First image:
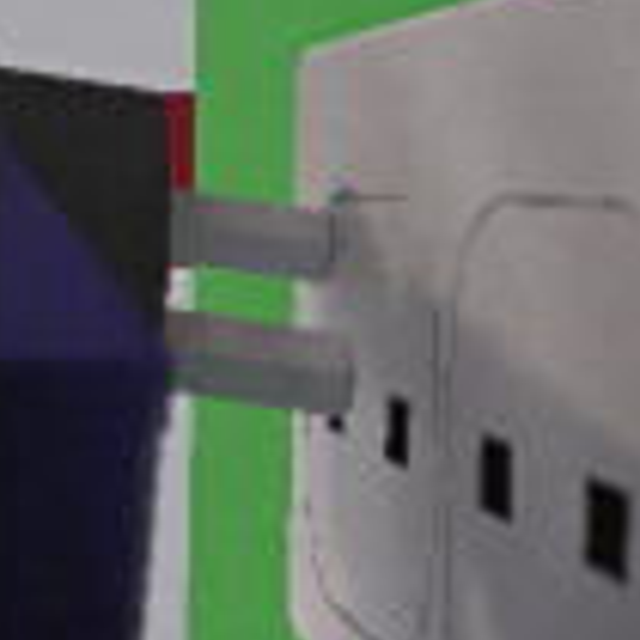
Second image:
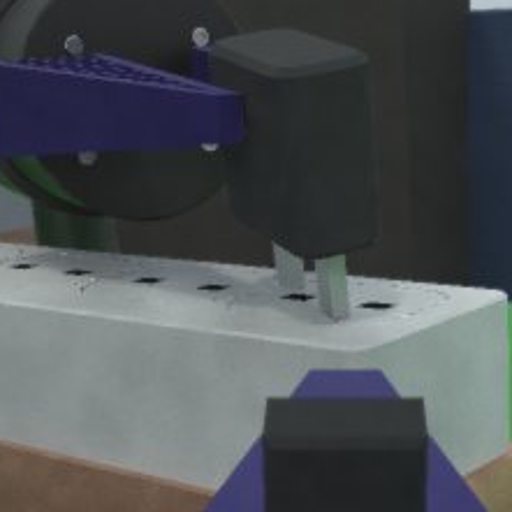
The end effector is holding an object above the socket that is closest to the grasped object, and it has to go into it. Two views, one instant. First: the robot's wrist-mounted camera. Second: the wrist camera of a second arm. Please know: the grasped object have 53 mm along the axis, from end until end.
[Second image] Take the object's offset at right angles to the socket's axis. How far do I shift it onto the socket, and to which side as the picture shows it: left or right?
5.2 mm to the right

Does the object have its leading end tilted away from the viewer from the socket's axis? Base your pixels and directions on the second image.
yes

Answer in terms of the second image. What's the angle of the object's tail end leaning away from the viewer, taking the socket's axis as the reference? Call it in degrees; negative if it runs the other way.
-9.3

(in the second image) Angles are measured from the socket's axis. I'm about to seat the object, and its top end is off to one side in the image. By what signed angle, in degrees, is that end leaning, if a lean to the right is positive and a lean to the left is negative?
-2.5°

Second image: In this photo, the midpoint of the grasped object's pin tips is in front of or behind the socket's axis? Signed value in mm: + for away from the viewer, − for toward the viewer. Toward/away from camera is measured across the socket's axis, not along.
-7.2

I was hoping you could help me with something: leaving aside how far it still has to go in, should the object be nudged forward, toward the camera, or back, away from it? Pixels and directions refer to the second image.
back

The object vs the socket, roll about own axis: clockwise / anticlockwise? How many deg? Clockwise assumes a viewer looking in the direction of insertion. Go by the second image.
clockwise, 25.9°
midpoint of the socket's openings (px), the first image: (365, 416)
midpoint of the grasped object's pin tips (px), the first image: (341, 309)
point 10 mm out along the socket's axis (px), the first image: (247, 417)
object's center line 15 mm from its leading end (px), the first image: (163, 281)
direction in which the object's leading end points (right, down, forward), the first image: [0.99, 0.15, -0.06]
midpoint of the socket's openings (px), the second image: (336, 301)
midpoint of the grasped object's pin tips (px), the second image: (313, 300)
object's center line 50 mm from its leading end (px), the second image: (286, 62)
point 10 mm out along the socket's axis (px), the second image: (334, 256)
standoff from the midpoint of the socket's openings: 2.1 mm
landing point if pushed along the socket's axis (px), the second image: (313, 309)
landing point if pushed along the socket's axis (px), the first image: (365, 309)

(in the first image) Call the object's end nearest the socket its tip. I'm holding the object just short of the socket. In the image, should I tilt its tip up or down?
Up

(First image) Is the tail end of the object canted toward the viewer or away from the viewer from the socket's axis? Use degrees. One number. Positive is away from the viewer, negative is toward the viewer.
3.3
